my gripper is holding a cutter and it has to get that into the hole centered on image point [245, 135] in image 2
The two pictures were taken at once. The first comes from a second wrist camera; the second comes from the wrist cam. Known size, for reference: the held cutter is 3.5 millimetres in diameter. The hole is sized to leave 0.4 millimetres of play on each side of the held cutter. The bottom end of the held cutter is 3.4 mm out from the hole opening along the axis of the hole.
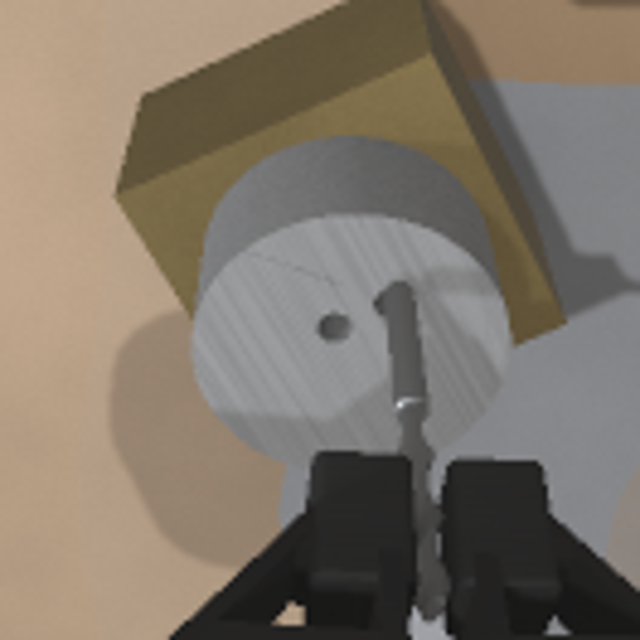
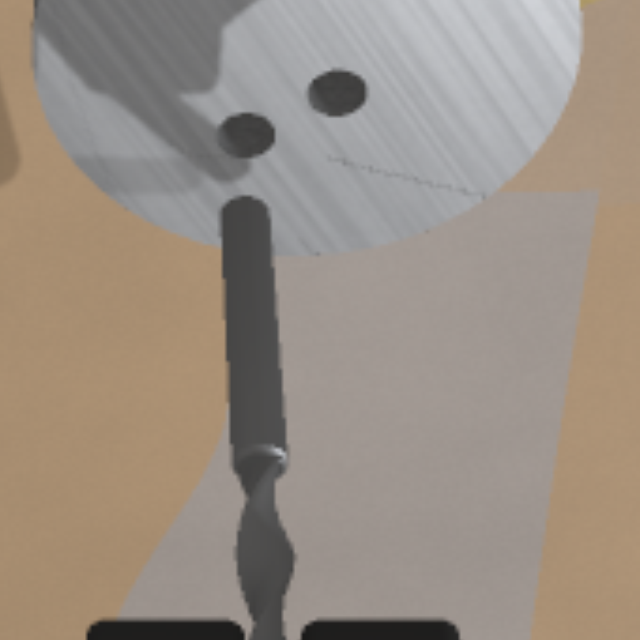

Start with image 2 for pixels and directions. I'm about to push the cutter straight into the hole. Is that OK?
Not yet. Move the cutter 4 mm toward the camera. Then guide it straight in.

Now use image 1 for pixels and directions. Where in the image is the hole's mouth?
[392, 304]

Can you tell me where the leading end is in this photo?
[398, 292]

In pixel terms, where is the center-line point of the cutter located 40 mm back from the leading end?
[425, 532]

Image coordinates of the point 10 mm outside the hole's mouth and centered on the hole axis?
[397, 353]

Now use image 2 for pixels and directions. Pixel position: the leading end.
[244, 211]

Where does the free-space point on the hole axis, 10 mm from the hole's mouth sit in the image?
[252, 236]

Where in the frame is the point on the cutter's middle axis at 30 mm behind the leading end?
[266, 574]

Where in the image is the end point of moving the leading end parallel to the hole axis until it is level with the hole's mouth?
[242, 177]

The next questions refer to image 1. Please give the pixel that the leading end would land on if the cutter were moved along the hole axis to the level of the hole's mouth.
[397, 276]

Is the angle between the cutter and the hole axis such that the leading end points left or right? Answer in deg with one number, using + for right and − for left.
0

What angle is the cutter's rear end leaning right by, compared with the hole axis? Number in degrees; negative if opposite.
0
